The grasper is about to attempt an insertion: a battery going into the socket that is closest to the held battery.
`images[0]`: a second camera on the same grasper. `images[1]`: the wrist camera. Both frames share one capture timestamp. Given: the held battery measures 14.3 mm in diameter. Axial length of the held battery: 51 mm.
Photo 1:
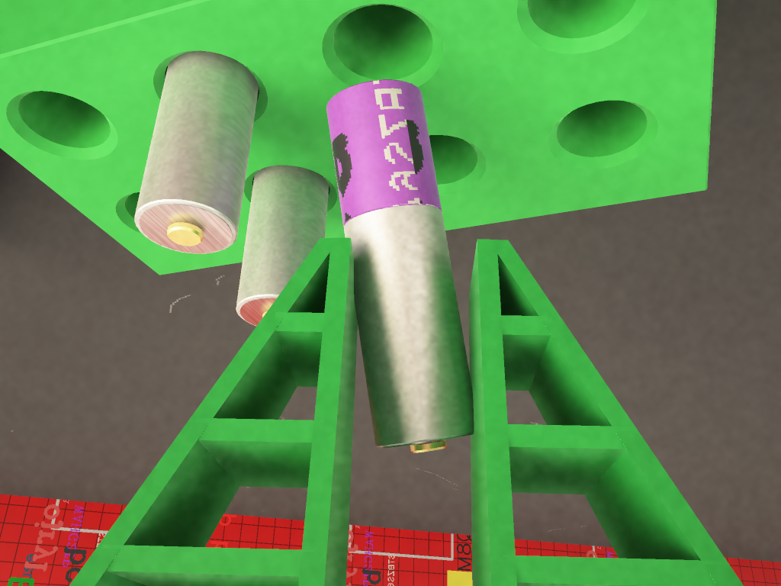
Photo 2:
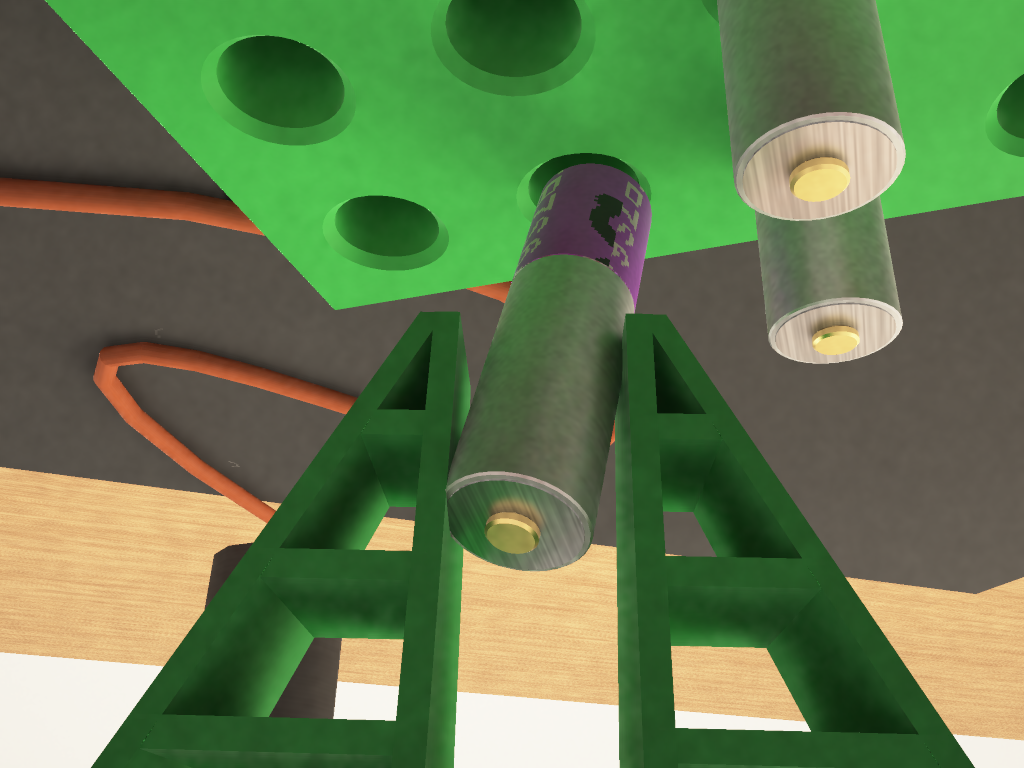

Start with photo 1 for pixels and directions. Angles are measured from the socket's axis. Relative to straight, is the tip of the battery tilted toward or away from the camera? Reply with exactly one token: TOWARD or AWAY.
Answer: TOWARD

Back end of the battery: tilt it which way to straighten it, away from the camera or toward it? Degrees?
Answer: Toward the camera, 17.0°

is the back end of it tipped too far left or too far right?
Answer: right

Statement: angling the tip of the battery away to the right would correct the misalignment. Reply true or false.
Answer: true

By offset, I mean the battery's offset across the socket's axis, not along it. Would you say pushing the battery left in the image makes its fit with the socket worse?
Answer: Yes

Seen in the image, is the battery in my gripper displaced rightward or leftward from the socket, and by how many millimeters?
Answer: Leftward, 0.9 mm

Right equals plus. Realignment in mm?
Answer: 0.9 mm

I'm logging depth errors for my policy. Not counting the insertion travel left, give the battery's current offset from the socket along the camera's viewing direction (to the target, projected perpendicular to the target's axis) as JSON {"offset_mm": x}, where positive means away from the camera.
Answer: {"offset_mm": 4.3}

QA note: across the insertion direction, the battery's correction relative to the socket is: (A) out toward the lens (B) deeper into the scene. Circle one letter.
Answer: A
